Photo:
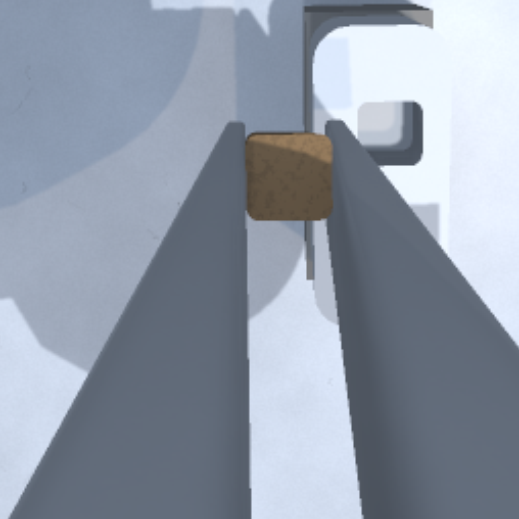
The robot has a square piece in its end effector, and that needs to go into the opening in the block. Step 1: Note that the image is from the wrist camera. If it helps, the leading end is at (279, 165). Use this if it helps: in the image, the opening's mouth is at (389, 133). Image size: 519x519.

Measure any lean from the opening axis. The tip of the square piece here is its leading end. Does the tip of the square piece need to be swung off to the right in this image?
Yes.
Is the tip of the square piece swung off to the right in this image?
No.
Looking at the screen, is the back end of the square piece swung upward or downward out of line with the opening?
upward
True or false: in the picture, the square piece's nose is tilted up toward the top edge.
False
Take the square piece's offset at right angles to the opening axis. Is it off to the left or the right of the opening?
left
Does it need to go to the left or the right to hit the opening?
right
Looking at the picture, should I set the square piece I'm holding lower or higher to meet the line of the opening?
higher
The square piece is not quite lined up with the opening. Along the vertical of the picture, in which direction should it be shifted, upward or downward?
Upward
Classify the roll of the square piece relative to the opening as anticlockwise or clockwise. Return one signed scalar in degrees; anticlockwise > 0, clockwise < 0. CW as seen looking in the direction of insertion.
0.0
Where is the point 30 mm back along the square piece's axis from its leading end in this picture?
(286, 174)
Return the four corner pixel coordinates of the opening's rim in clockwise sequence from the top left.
(357, 102), (423, 101), (422, 165), (357, 166)
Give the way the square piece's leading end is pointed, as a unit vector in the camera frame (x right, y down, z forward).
[0.01, -0.06, 1.00]
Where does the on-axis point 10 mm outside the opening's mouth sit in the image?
(394, 142)
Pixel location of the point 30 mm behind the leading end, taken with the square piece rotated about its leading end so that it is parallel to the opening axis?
(277, 205)
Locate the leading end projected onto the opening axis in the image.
(405, 161)
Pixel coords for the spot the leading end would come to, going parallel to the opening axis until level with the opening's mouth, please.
(281, 137)
